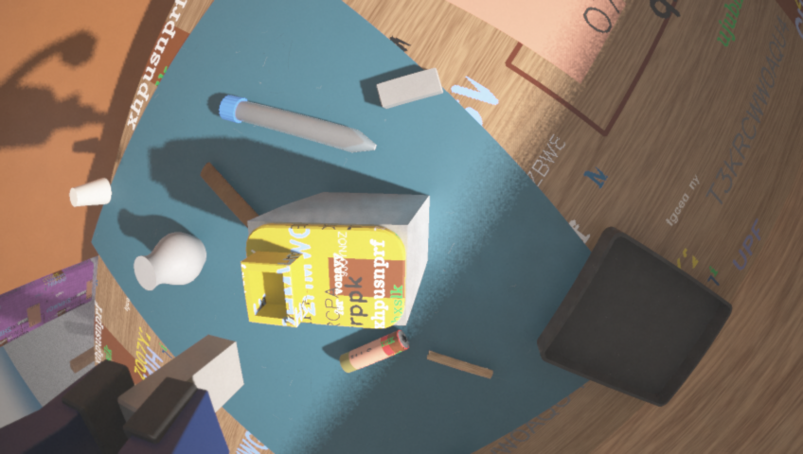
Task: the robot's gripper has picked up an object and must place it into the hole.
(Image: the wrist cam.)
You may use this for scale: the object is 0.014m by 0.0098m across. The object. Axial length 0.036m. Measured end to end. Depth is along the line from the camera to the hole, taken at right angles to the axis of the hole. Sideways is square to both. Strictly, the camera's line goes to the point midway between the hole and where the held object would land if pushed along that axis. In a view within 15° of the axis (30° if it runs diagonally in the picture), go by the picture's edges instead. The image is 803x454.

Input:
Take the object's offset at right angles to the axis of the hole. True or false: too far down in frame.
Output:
True
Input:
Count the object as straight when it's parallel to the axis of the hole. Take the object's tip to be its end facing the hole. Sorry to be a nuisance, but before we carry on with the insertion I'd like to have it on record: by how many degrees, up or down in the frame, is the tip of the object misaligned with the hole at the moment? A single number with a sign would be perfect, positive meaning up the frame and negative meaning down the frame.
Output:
-6°
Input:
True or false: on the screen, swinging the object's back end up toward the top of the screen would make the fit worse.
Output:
True
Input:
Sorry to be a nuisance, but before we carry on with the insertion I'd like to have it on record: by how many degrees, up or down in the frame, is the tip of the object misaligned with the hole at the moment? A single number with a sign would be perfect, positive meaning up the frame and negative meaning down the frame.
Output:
-6°
